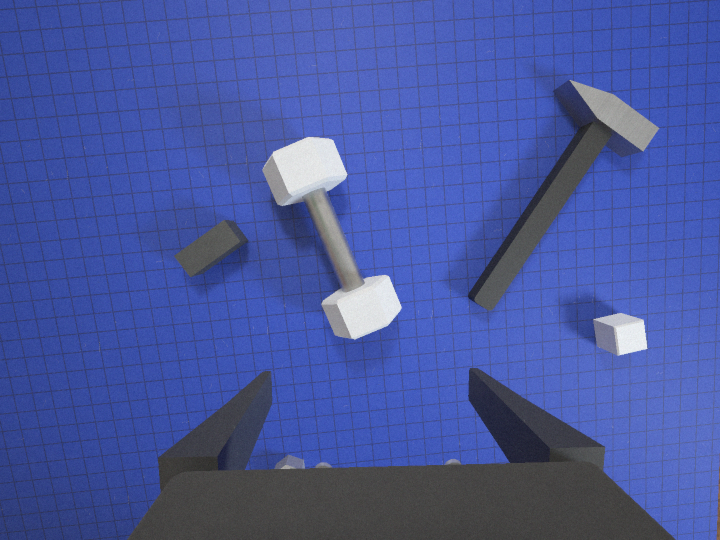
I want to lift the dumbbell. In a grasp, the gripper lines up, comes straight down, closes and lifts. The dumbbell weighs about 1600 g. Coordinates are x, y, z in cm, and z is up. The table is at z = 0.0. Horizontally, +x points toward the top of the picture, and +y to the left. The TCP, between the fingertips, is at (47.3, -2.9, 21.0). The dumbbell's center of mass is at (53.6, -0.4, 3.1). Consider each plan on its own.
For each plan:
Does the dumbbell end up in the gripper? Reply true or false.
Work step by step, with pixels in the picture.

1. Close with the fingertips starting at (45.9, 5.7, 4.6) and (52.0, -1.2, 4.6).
Open fingertips: (269, 322) and (341, 258)
Their height above the table: 4.6 cm
Way in: clear.
Between the pads: nothing. They close 0.2 cm short of it.
Answer: false

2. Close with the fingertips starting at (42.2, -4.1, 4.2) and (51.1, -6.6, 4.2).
Open fingertips: (371, 357) and (398, 267)
Their height above the table: 4.2 cm
Way in: clear.
The fingers overlap it by 2.0 cm from their tips.
They meet a corner or a slope.
That's too steep for friction to hold.
Answer: false
